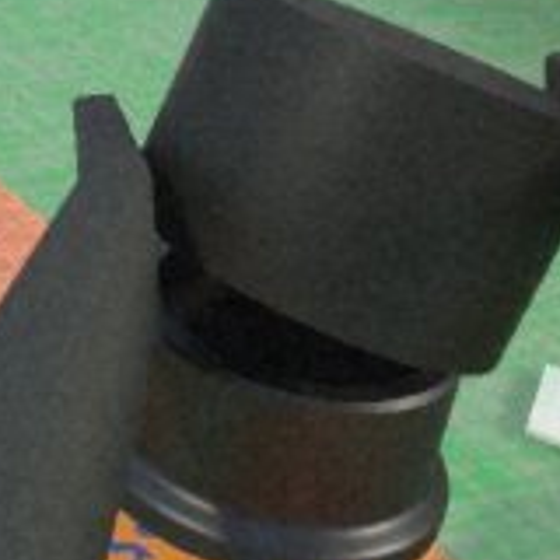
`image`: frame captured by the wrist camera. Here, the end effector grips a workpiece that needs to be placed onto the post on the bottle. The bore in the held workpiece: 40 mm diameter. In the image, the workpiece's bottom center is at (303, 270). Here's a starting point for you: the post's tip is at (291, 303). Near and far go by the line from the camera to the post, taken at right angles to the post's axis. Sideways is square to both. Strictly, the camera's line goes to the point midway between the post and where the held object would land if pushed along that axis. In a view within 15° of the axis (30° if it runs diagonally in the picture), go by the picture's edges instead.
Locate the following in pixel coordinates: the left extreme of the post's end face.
(134, 259)

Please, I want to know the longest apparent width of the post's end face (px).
340 px

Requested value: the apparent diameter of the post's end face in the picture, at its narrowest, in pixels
159 px

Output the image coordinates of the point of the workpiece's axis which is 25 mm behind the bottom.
(403, 66)

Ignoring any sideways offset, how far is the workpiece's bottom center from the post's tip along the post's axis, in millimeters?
8.9 mm

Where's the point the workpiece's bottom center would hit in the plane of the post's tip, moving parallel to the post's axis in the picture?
(286, 337)

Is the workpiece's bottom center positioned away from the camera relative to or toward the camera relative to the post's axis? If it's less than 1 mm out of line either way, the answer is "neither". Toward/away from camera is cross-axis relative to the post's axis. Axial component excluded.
toward

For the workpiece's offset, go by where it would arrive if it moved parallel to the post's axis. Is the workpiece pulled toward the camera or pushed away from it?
pulled

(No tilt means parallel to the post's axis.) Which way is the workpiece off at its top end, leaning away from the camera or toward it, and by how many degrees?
Away from the camera, 15°

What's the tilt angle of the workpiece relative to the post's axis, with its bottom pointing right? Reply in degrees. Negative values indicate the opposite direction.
-11

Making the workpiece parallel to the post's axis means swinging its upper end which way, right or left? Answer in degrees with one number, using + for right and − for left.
-11
